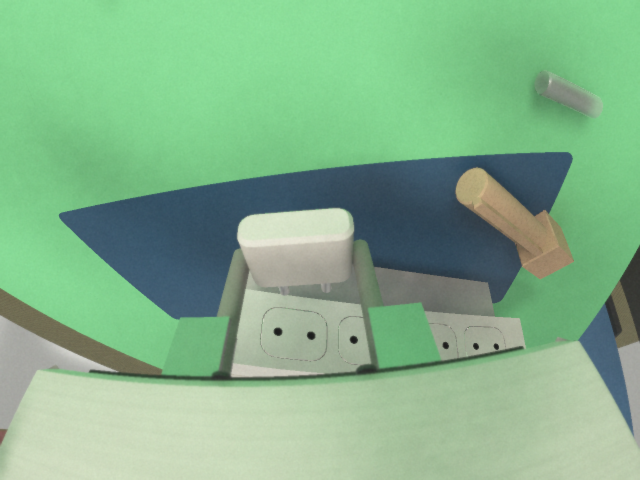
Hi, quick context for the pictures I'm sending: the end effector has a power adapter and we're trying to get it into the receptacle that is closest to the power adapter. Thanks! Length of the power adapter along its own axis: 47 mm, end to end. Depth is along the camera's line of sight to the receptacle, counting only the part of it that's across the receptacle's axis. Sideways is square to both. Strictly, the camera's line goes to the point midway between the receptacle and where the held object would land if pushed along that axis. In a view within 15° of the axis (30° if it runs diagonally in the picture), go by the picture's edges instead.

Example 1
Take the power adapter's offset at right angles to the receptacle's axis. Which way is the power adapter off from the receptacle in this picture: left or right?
left
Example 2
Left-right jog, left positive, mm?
-5.0 mm
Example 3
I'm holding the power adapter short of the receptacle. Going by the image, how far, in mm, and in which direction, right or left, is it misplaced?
5.0 mm, left
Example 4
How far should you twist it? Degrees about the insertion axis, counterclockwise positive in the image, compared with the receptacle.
-5
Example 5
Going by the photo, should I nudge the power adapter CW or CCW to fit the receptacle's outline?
Nudge it 5° CW.
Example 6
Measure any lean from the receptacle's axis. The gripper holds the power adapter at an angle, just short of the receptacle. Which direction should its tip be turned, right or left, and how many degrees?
Left, 16 degrees
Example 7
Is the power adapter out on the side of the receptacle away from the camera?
Yes
